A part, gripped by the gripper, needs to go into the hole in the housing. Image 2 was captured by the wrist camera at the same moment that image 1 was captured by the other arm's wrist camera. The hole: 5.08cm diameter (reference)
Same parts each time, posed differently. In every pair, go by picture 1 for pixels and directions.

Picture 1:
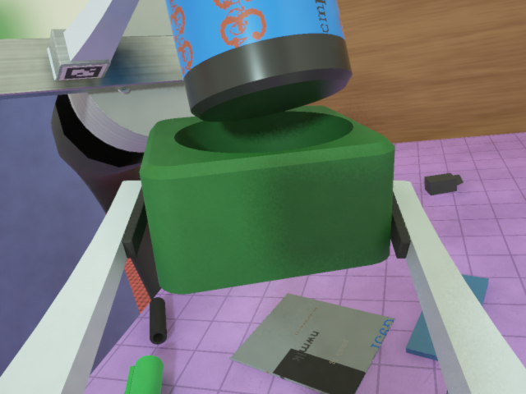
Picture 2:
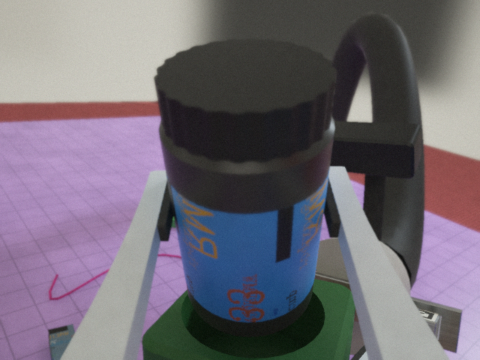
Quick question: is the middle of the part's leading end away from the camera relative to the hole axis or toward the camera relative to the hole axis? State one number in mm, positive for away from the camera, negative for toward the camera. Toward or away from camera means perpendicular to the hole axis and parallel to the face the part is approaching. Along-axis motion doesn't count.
-2.7

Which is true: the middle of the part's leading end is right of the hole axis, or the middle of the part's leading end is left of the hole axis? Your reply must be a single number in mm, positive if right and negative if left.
3.1

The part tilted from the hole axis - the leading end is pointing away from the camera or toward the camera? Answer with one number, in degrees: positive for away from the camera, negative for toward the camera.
-19

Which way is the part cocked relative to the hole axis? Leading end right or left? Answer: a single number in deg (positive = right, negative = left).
9

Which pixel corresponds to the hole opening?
(263, 128)

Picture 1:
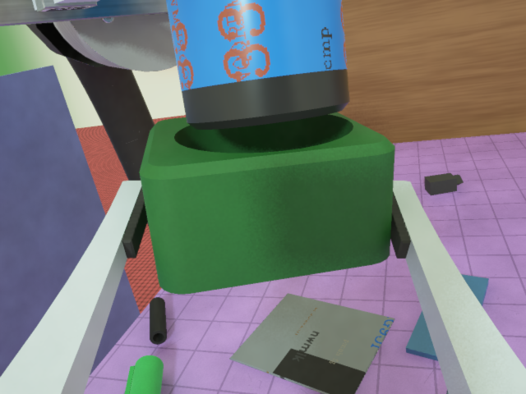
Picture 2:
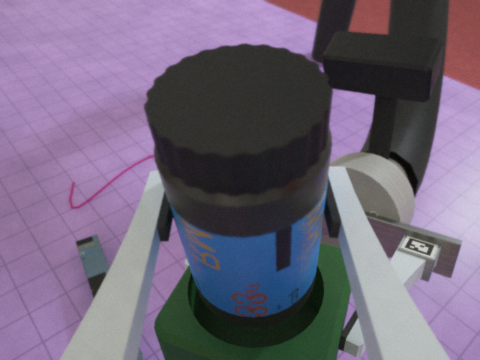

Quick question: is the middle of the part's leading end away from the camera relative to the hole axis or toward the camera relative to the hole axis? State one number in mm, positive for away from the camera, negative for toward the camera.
-2.8

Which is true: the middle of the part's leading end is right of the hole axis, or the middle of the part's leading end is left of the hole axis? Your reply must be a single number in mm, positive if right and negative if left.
1.7

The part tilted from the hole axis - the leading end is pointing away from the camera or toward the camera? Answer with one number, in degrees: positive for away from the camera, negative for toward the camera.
-8

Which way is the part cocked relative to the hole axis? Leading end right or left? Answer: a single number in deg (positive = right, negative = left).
4

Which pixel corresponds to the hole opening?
(263, 128)

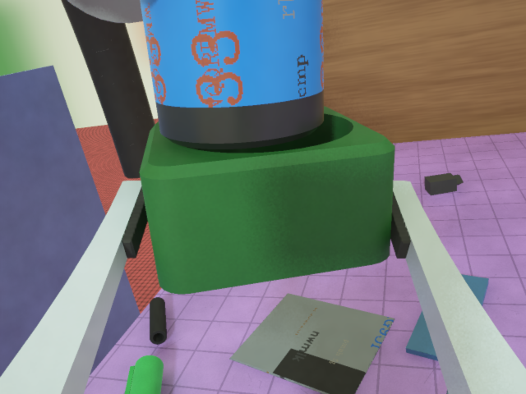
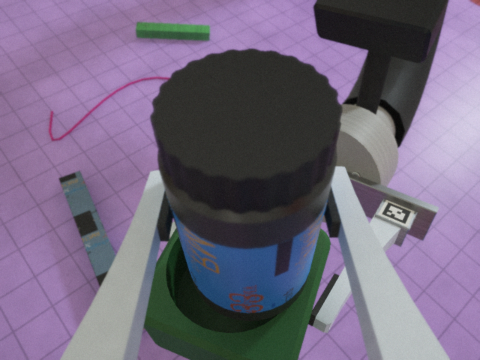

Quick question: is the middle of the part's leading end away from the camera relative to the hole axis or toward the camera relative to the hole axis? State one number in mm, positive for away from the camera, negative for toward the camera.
-3.6

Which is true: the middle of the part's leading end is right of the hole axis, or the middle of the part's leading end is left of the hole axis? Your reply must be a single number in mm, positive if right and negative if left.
-5.8

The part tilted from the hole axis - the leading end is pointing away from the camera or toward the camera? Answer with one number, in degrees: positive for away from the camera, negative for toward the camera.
0

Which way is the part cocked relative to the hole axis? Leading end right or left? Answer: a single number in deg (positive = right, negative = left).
0

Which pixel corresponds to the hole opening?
(263, 128)
